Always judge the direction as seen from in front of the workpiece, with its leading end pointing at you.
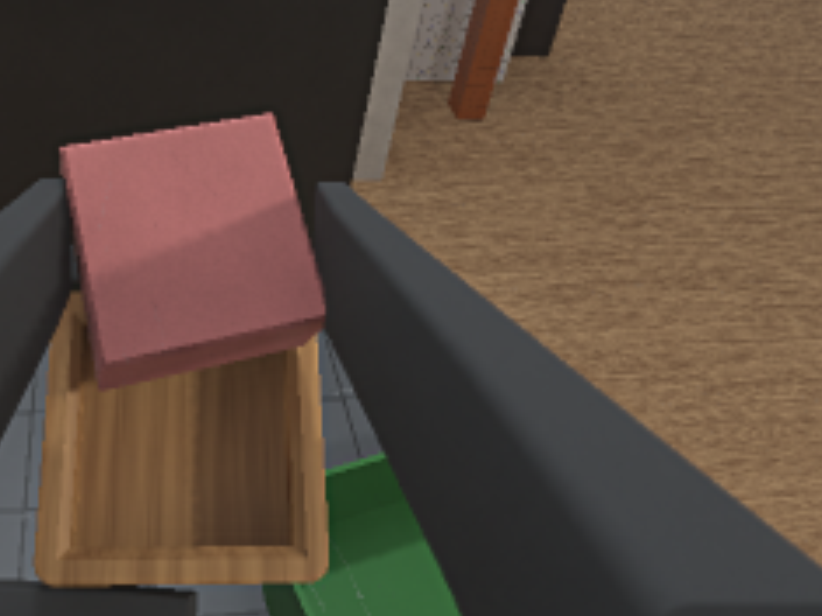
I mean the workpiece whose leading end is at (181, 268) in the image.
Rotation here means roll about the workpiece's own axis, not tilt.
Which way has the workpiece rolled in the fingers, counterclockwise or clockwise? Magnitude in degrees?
14° clockwise

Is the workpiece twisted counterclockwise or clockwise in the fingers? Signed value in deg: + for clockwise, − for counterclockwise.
14
